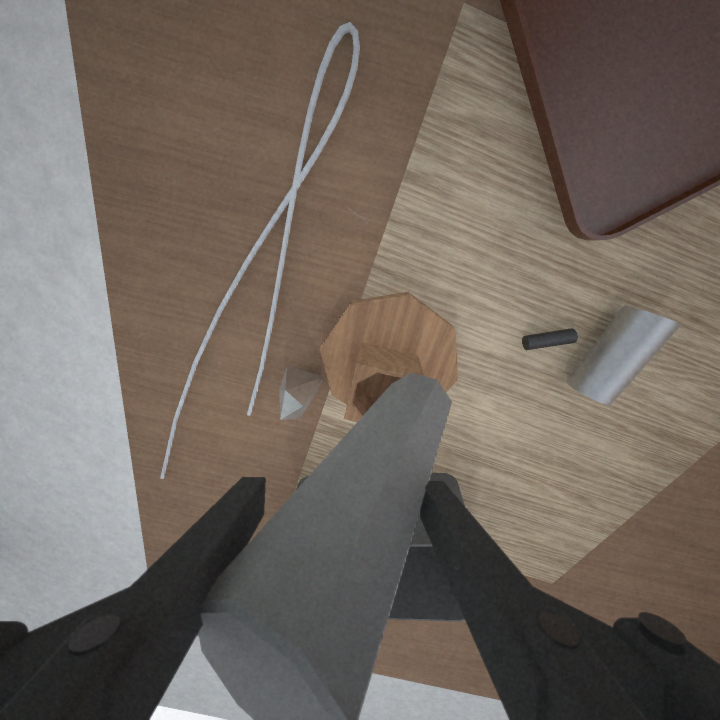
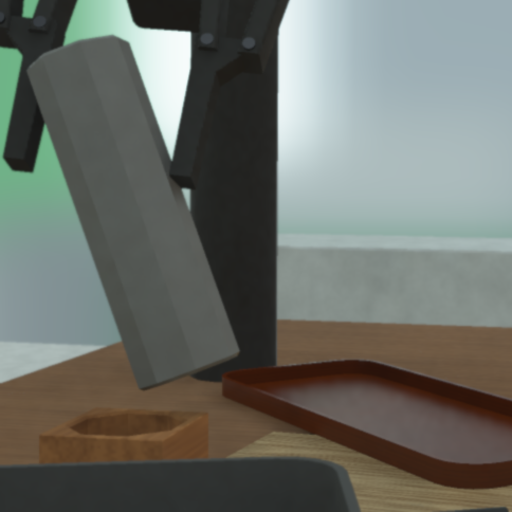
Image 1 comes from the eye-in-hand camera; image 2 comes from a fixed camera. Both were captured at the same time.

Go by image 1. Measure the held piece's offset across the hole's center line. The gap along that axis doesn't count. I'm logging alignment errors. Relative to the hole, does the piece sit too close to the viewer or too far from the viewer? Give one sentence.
It sits too close to the viewer.

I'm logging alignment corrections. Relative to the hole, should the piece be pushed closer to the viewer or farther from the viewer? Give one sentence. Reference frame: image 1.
It should be pushed farther from the viewer.

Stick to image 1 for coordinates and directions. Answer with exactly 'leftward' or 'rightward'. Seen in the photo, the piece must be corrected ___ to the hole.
leftward

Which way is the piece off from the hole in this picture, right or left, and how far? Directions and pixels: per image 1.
Right, 21.2 mm

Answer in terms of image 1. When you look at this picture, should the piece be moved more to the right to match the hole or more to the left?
left

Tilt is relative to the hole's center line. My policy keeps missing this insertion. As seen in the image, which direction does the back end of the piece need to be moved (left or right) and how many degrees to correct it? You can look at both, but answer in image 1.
Right, 19 degrees

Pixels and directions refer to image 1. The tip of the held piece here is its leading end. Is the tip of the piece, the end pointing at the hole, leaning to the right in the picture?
Yes

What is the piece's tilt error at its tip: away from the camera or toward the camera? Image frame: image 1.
The tip is off by 9° away from the camera.

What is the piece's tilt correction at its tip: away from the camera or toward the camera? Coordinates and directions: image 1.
The tip needs 9° toward the camera.

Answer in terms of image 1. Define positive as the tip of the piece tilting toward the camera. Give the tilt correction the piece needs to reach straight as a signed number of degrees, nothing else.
9
